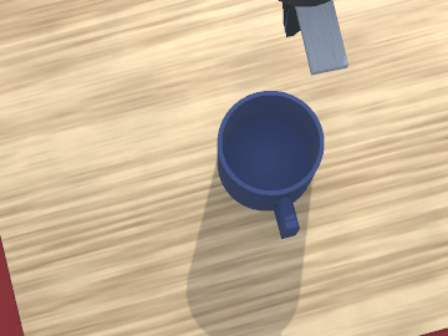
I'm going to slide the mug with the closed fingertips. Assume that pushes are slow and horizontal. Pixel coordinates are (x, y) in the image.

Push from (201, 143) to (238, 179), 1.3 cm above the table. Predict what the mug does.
It slides, and turns counterclockwise by about 30° (seen from above).
